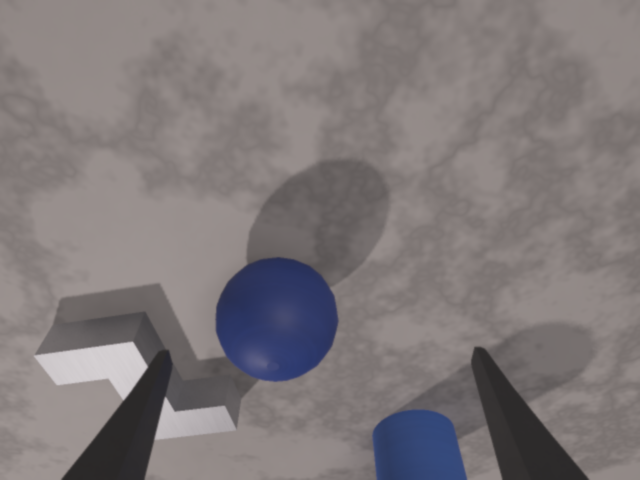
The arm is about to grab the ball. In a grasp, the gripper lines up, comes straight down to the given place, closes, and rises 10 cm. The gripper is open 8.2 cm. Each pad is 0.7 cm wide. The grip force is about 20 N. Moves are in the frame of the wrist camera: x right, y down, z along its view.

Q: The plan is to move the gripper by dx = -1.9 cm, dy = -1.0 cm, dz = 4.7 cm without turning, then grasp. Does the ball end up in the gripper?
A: No
